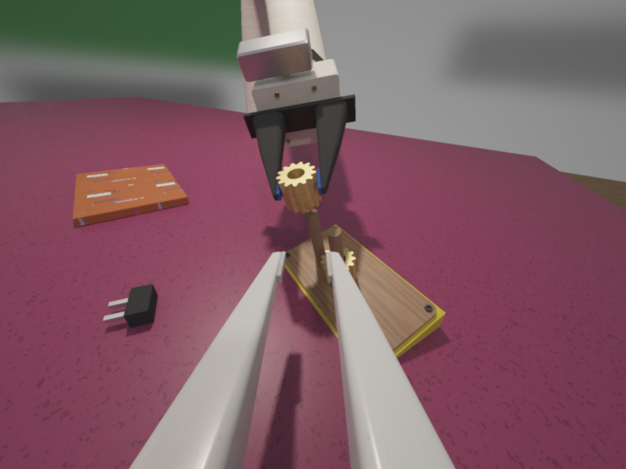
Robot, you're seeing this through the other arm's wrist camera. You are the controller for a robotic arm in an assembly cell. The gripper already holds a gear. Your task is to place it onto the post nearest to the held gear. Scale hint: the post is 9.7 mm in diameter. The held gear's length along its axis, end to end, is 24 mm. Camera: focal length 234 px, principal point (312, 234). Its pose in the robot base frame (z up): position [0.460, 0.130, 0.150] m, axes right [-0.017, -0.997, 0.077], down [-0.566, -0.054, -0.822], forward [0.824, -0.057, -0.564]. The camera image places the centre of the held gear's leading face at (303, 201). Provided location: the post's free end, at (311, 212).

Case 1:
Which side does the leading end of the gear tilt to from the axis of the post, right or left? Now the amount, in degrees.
2 degrees right
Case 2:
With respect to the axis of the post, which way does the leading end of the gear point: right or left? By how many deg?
2 degrees right
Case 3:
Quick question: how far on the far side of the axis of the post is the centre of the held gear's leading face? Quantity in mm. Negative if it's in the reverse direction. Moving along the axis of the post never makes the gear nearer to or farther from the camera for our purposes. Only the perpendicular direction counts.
-1.1
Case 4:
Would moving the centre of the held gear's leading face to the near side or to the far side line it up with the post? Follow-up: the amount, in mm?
1.1 mm to the far side
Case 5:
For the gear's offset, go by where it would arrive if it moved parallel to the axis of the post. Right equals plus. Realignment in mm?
3.9 mm
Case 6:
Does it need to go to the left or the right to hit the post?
right
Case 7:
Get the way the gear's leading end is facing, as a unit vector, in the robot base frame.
[0.24, -0.26, -0.94]
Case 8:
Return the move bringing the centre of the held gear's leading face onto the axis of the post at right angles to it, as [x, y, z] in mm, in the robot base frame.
[1.5, -3.6, 1.1]
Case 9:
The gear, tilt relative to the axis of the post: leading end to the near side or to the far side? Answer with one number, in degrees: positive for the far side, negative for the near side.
5
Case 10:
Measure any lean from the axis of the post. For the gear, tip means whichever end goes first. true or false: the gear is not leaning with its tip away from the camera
false
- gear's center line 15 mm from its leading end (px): (298, 184)
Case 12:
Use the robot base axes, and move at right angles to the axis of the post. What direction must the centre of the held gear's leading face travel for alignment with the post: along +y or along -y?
-y
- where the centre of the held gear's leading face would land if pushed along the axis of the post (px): (306, 214)
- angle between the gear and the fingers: 88 degrees
